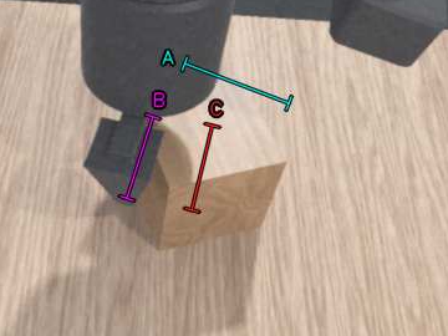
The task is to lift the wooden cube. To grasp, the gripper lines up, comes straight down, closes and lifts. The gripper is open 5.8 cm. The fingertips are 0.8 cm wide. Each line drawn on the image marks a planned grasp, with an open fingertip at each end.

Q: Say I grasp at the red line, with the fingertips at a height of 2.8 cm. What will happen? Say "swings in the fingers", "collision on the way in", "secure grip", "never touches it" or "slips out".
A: collision on the way in
